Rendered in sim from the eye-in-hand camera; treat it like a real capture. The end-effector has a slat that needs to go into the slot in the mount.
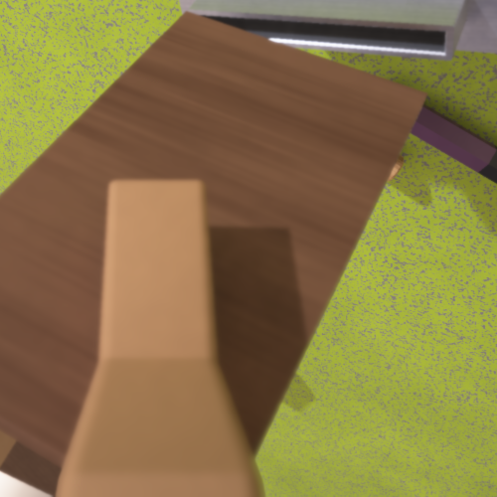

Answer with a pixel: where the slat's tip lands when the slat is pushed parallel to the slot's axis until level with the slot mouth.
(308, 39)
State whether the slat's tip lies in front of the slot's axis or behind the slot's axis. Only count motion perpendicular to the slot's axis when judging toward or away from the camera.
behind
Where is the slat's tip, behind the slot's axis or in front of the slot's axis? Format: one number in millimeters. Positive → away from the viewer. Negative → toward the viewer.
2
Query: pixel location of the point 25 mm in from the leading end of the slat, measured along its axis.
(248, 125)
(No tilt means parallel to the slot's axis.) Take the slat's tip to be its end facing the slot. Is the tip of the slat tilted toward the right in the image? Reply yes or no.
yes
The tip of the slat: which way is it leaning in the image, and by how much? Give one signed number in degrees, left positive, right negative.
-4°
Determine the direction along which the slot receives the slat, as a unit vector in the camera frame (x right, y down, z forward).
[0.45, -0.70, 0.55]
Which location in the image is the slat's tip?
(298, 57)
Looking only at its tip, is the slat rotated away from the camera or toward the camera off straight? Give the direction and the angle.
Away from the camera, 5°
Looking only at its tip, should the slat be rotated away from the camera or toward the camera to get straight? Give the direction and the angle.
Toward the camera, 5°
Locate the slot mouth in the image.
(309, 33)
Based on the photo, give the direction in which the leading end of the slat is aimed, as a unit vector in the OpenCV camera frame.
[0.49, -0.62, 0.61]
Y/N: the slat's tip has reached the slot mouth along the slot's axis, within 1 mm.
no
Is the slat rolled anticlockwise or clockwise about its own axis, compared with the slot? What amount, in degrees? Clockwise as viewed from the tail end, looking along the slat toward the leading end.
clockwise, 15°
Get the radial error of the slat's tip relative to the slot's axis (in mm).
2 mm
